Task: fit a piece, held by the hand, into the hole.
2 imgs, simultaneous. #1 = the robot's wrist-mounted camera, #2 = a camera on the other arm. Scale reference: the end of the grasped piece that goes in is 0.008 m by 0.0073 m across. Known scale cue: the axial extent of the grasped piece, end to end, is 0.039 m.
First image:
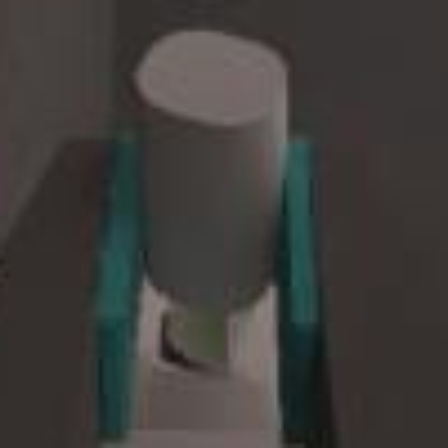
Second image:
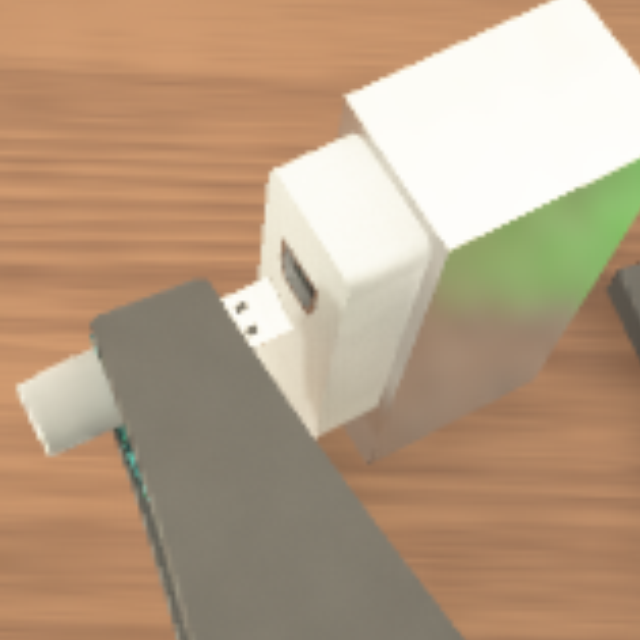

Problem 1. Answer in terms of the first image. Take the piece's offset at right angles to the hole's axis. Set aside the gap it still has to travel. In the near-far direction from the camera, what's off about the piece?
It's too near the camera.

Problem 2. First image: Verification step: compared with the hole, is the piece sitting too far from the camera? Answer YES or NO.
NO

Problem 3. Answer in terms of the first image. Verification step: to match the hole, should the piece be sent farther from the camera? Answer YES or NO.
YES

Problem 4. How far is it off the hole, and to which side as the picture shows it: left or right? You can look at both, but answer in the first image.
1.8 mm to the right

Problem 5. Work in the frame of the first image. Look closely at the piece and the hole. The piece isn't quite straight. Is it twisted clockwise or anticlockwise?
clockwise

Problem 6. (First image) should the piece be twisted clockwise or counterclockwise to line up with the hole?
counterclockwise
